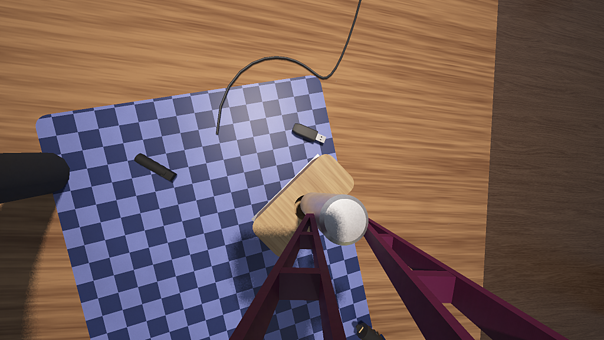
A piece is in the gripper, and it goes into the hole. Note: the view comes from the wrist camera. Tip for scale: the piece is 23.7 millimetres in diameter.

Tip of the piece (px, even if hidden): (311, 204)
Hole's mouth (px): (306, 207)
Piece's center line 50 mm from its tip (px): (320, 208)
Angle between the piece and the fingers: 16 degrees
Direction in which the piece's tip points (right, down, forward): [-0.07, 0.10, 0.99]
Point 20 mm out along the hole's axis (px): (309, 210)
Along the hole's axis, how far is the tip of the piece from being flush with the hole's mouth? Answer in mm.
Hard to tell when looking along the axis: about 0 to 18 mm. A side view would settle it.
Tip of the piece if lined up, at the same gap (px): (307, 208)
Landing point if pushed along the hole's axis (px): (310, 203)
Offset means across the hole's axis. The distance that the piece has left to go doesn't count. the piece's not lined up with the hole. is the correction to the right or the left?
to the left
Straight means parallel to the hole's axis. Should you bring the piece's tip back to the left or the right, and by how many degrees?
The left, 2°
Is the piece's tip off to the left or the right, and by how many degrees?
The right, 2°
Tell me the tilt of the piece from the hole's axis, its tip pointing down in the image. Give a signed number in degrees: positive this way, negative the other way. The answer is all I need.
+3
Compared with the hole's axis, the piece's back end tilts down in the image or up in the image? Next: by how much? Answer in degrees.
Up, 3 degrees
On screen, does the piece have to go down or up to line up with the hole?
Down
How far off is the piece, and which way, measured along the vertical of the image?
4.2 mm toward the top
